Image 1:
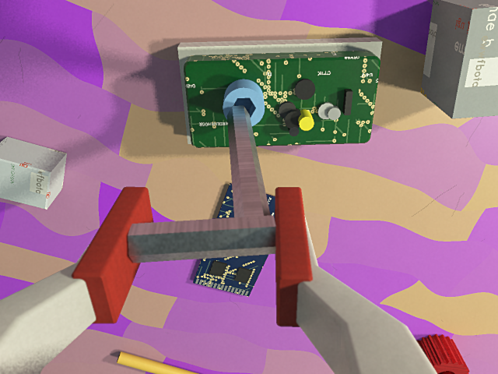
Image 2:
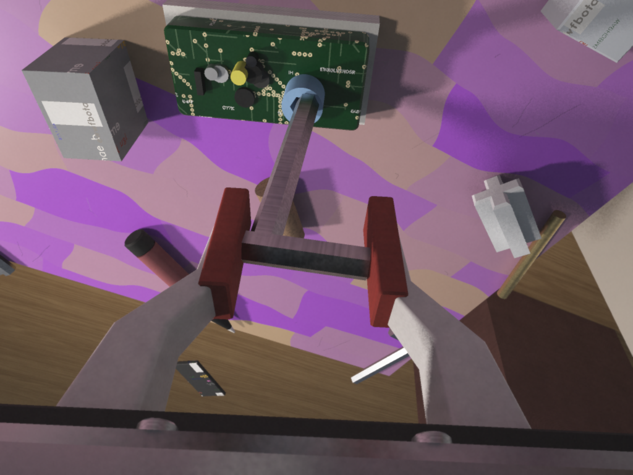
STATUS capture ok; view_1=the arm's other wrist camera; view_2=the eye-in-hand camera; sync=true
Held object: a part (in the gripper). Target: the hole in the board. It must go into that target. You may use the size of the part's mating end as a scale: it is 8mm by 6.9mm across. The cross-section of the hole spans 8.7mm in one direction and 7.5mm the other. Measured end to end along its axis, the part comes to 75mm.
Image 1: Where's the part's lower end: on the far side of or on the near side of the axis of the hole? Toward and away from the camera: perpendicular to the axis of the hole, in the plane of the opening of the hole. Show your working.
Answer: Image 1: tip at x=238, y=114, hole at x=243, y=108
Image 2: tip at x=308, y=102, hole at x=302, y=107
Let g be the gap along the axis, d the offset away from image 1's camera, and s the offset to the right in image 1
s ≈ -2.0 mm
In image 1 it looks 2.2 mm out along the axis: 0.33 g + 0.94 d + 0.02 s = 2.2
In image 2 it looks -2.0 mm out along the axis: 0.48 g - 0.87 d + 0.1 s = -2.0
Solving: g = 0.3 mm, d = 2.3 mm
=> far side

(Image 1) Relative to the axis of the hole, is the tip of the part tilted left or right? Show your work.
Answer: Tip at x=238, y=114
50 mm back along its center line: x=248, y=184
If it were straight, that would be at x=236, y=185
The difference has a component of 11.8 px right
At about 4.0 px/mm, that's 11.8 / 4.0 = 3.0 mm
Its rear end leans asin(3.0 / 50) = 3° that way, so its tip points left
=> left

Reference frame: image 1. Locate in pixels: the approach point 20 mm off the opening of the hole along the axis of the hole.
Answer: x=244, y=130

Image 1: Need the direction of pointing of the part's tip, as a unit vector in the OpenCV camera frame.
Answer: [-0.07, -0.50, 0.86]

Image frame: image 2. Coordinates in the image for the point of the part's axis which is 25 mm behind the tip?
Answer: x=295, y=141

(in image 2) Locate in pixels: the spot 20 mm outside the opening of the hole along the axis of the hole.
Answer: x=295, y=138

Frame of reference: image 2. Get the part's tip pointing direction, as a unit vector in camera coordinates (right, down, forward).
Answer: [0.14, -0.70, 0.70]

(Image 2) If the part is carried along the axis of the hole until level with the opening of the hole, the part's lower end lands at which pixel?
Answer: x=308, y=102

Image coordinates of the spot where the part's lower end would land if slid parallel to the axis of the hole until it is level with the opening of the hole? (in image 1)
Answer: x=238, y=114

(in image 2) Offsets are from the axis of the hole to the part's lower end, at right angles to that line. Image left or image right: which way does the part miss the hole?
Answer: Image right

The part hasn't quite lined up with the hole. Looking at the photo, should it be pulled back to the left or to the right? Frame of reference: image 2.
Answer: It should be pulled back to the left.

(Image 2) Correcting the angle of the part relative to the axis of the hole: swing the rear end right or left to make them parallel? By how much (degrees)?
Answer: 3 degrees right

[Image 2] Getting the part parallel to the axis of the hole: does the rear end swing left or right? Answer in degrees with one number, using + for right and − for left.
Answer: +3
